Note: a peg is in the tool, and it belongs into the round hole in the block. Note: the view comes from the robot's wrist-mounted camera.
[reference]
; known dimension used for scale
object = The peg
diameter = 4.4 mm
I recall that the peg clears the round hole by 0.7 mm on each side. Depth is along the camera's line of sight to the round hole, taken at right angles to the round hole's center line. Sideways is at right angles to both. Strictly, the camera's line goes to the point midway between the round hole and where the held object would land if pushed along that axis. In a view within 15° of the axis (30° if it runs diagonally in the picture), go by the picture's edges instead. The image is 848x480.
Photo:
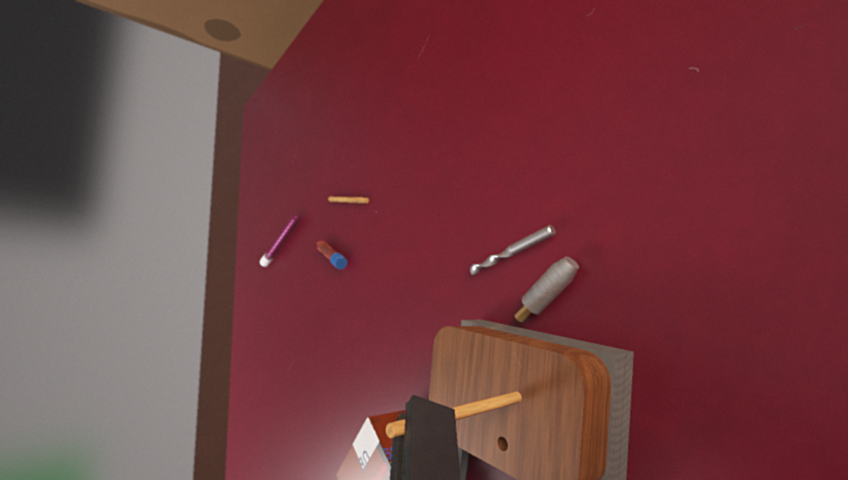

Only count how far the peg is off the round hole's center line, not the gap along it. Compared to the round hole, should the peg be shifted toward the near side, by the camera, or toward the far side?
Toward the far side, 17 mm.
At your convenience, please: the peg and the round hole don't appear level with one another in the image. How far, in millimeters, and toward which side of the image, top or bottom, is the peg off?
Toward the top, 16 mm
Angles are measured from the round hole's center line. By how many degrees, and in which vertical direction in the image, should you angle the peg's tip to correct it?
2° down
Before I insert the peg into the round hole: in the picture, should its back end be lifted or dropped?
Lifted
